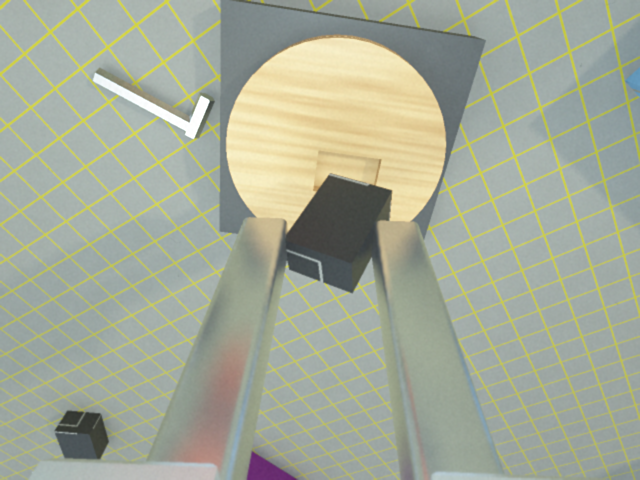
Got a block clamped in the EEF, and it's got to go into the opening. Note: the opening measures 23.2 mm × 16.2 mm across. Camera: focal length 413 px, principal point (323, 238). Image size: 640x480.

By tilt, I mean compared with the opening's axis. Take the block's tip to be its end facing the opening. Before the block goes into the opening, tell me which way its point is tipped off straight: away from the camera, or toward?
Toward

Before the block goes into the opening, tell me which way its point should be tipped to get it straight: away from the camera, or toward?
Away

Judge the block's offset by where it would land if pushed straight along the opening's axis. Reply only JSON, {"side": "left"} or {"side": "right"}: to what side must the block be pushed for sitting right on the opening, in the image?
{"side": "left"}

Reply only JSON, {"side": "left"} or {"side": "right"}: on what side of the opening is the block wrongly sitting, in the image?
{"side": "right"}

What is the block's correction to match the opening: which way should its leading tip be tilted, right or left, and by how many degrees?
Left, 27 degrees

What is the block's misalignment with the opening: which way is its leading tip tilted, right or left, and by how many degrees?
Right, 27 degrees

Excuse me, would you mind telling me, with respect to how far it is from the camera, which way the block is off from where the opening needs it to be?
Too far from the camera

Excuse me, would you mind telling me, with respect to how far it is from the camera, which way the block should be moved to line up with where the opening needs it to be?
Nearer the camera

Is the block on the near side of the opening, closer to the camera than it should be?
No

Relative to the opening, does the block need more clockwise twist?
Yes.

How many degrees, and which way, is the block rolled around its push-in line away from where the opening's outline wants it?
7° counterclockwise.
